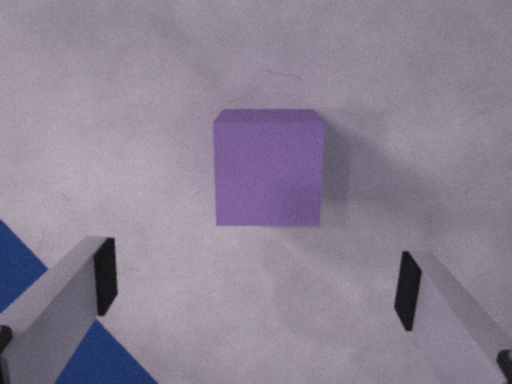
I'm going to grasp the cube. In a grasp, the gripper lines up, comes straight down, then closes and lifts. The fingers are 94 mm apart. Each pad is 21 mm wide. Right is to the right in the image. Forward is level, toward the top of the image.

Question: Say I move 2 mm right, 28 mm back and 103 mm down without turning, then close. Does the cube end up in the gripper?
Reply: No

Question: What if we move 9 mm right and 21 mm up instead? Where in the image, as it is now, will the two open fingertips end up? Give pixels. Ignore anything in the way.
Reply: [124, 299] and [448, 314]

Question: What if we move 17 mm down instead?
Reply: [131, 245] and [385, 257]
